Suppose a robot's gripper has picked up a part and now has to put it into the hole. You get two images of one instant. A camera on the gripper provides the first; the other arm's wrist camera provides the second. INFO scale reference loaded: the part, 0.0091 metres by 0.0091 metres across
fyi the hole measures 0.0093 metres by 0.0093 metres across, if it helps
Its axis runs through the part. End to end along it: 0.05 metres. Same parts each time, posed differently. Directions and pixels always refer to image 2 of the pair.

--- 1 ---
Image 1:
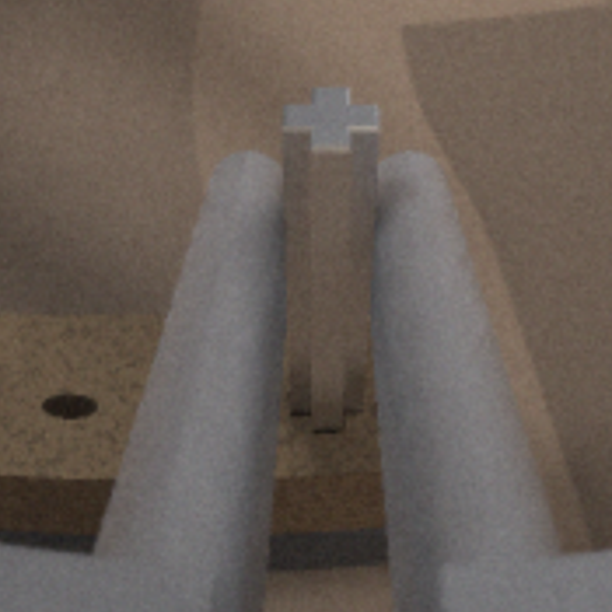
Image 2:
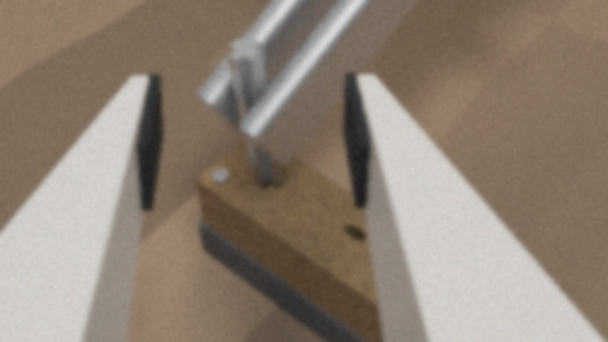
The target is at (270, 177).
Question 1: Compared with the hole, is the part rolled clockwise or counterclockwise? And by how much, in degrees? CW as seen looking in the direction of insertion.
clockwise, 4.4 degrees
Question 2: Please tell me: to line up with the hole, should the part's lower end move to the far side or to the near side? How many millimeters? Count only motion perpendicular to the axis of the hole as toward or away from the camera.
near side, 0.1 mm
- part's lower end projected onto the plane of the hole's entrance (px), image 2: (269, 177)
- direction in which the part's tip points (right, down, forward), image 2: [0.13, 0.70, 0.70]

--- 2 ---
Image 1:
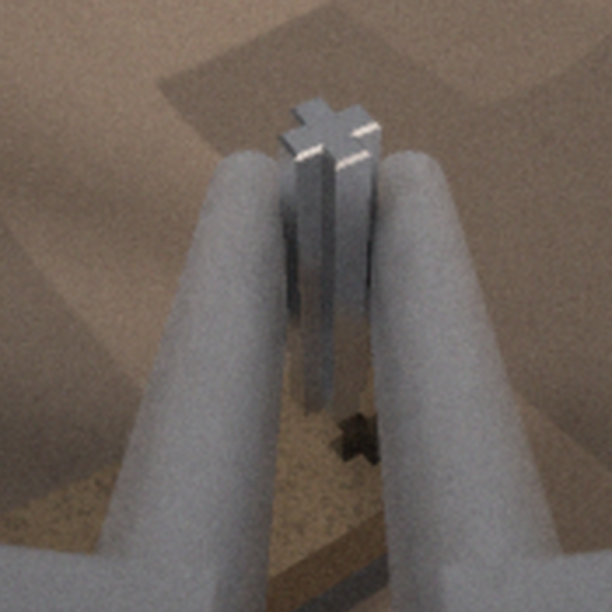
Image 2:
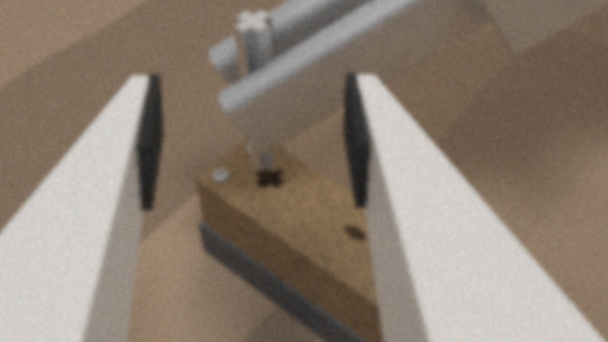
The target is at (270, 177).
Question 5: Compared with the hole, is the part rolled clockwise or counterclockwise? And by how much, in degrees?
clockwise, 5.9 degrees
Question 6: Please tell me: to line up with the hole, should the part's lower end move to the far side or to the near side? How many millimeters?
far side, 4.8 mm
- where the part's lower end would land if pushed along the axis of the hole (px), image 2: (271, 189)
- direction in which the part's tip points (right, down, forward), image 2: [0.08, 0.72, 0.68]

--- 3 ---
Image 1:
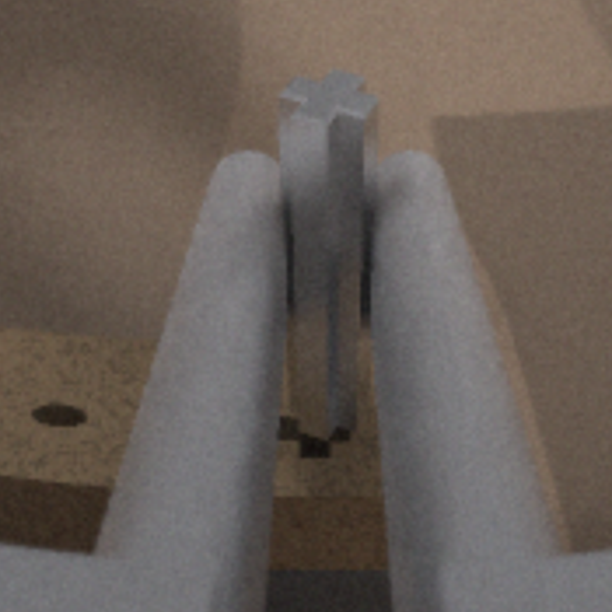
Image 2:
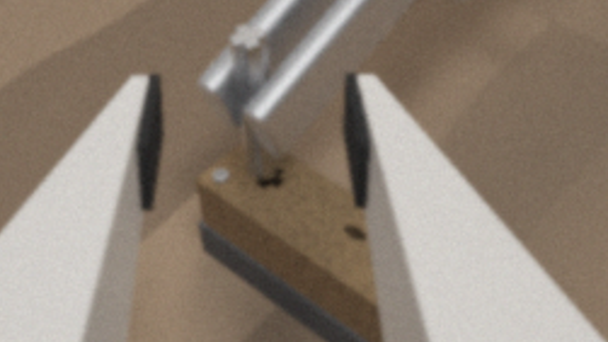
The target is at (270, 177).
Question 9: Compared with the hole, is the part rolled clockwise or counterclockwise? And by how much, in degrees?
clockwise, 24.9 degrees
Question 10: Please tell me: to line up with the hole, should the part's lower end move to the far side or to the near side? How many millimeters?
near side, 1.0 mm
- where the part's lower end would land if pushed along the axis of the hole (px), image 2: (264, 175)
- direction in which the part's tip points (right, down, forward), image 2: [0.08, 0.72, 0.68]

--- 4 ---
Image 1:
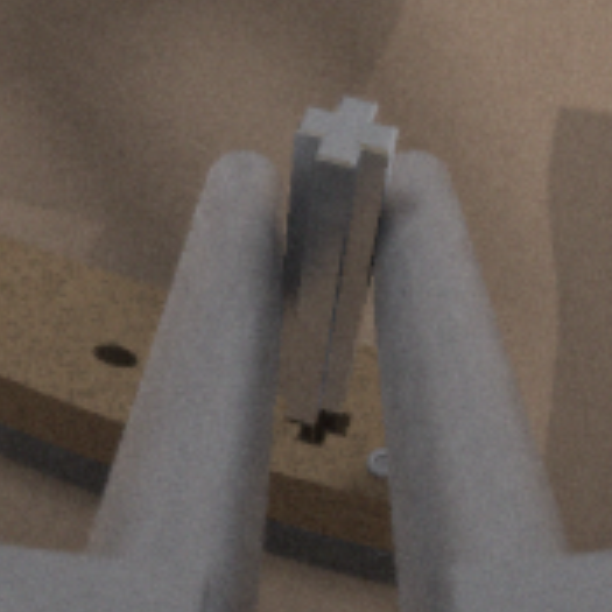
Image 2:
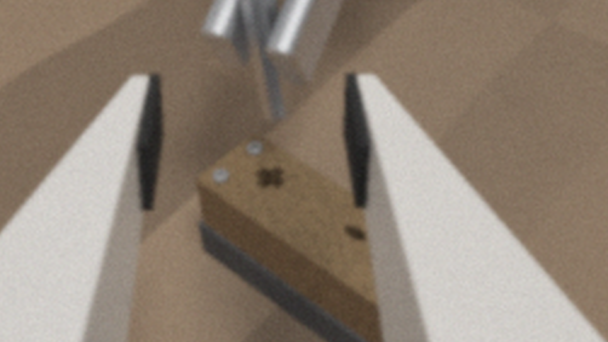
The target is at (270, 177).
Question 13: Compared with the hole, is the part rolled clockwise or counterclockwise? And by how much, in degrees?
counterclockwise, 0.6 degrees
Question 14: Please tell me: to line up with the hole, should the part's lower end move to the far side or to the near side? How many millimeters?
near side, 5.6 mm
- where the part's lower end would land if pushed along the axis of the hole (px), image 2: (284, 162)
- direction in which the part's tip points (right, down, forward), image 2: [0.14, 0.74, 0.66]

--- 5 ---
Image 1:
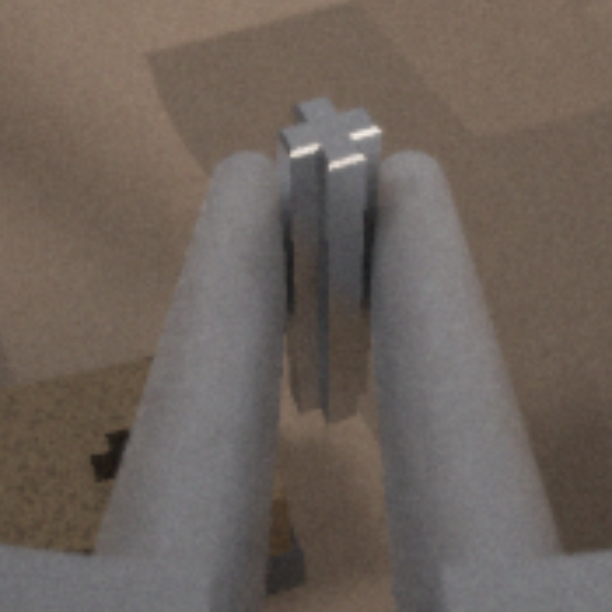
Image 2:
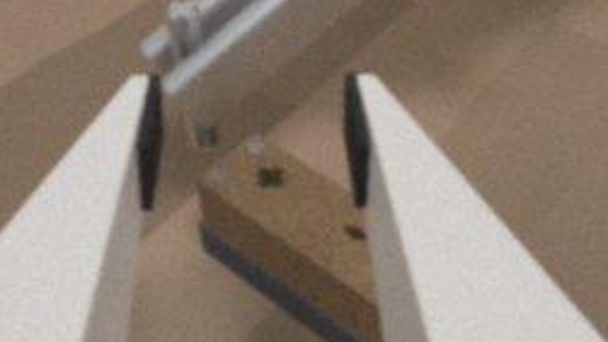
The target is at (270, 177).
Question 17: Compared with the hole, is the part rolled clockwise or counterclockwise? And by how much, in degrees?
counterclockwise, 0.7 degrees
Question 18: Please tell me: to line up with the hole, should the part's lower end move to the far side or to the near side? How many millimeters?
near side, 19.8 mm
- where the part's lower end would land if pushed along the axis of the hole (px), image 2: (204, 139)
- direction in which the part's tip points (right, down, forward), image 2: [0.08, 0.72, 0.68]
